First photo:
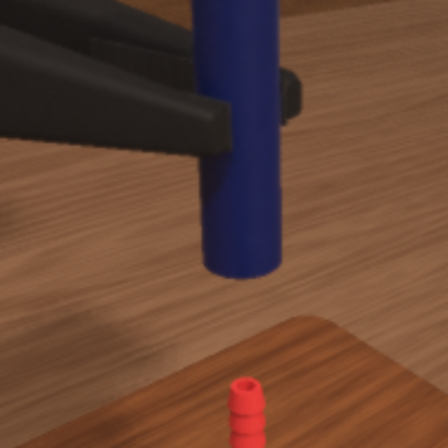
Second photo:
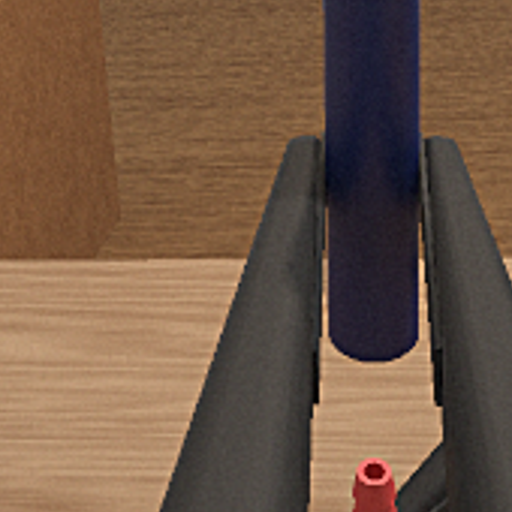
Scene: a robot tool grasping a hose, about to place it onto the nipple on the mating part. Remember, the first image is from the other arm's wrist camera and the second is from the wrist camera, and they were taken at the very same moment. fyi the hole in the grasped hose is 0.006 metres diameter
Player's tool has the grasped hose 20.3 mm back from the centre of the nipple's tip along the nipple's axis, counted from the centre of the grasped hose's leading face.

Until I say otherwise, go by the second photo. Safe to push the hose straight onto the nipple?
Yes. It's lined up and straight, so guide it straight on.
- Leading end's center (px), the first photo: (242, 261)
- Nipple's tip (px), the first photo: (245, 385)
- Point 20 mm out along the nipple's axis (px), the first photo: (242, 263)
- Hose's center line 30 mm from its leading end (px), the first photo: (236, 52)
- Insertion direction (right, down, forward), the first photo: [0.04, 0.92, 0.38]
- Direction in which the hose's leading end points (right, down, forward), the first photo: [0.04, 0.92, 0.38]
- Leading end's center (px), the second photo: (373, 332)
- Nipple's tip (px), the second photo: (374, 471)
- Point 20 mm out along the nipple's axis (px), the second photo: (373, 334)
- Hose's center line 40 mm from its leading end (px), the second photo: (371, 34)
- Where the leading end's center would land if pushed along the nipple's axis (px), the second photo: (374, 471)
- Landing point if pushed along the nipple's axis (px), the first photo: (245, 385)

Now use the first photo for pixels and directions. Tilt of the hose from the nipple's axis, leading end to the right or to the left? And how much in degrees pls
0 degrees
